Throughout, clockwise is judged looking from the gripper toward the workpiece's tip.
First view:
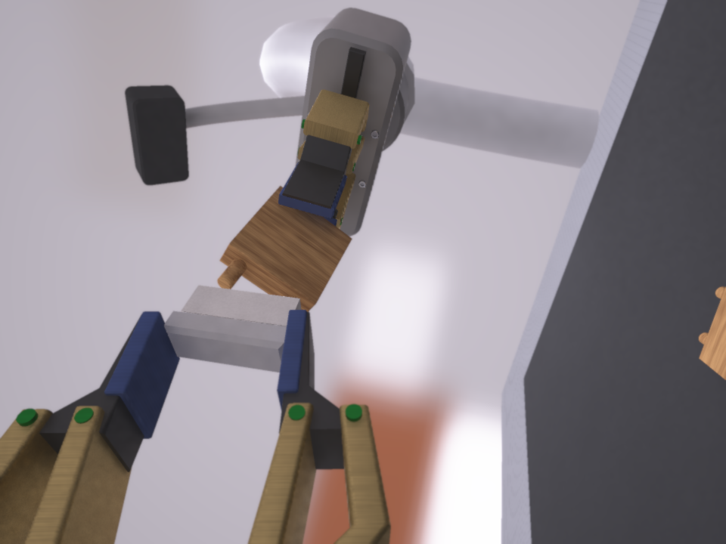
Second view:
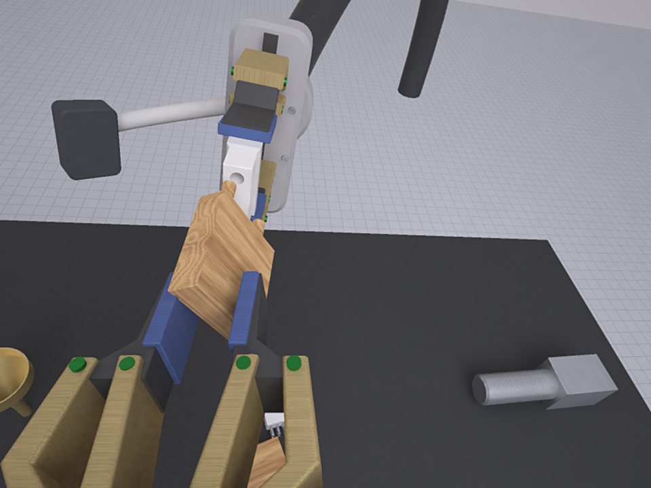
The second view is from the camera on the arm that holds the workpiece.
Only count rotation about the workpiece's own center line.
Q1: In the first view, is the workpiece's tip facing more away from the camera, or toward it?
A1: toward

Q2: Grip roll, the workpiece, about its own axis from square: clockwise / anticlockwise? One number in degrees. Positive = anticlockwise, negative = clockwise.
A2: 21.0
